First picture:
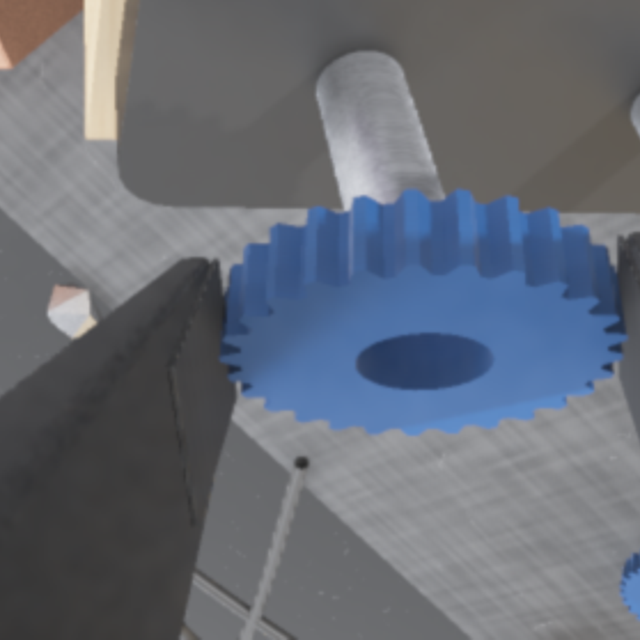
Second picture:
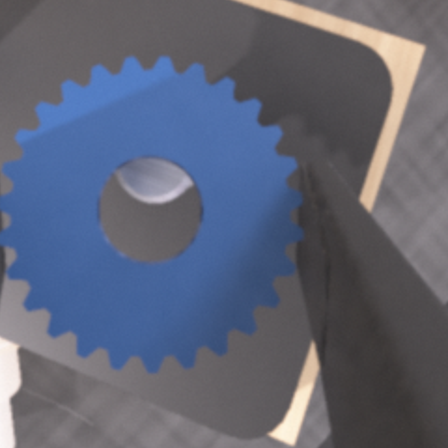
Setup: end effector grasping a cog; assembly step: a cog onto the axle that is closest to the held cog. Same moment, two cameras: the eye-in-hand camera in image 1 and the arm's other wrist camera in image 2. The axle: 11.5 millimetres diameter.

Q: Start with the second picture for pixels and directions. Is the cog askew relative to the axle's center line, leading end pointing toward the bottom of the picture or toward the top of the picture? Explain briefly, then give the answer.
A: Leading end at (149, 209)
10 mm back along its center line: (149, 209)
If it were straight, that would be at (133, 220)
The difference has a component of 11.3 px toward the top of the picture
At about 8.29 px/mm, that's 11.3 / 8.29 = 1.4 mm
Its back end leans asin(1.4 / 10) = 8° that way, so its leading end points toward the bottom of the picture
=> Down
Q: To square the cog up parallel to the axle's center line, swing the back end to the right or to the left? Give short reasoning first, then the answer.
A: Leading end at (149, 209)
10 mm back along its center line: (149, 209)
If it were straight, that would be at (133, 220)
The difference has a component of 16.1 px to the right
At about 7.98 px/mm, that's 16.1 / 7.98 = 2.0 mm
Its back end leans asin(2.0 / 10) = 12° that way, so its leading end points to the left
=> Left
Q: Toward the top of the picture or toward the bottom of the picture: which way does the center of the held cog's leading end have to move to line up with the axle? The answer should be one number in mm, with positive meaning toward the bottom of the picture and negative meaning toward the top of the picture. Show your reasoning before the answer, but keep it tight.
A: Leading end at (149, 209), axle at (152, 161)
Gap along the axis ≈ 4.8 mm
Pushed straight on, it lands at (157, 204)
Its miss has a component of 43.2 px toward the bottom of the picture
Scale that way ≈ 7.41 px/mm
Offset = 43.2 / 7.41 = 5.8 mm
=> -5.8
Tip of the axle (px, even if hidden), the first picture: (419, 288)
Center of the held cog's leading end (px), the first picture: (421, 294)
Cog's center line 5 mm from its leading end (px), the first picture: (423, 341)
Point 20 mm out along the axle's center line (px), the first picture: (468, 459)
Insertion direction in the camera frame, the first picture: [-0.23, -0.68, 0.70]
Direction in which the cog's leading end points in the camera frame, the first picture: [-0.04, -0.79, 0.61]
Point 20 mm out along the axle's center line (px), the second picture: (118, 177)
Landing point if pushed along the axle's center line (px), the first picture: (411, 257)
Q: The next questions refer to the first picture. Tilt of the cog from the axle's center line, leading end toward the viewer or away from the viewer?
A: Toward
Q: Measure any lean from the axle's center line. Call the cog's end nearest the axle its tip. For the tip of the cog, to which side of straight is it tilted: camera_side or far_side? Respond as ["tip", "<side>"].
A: ["tip", "camera_side"]
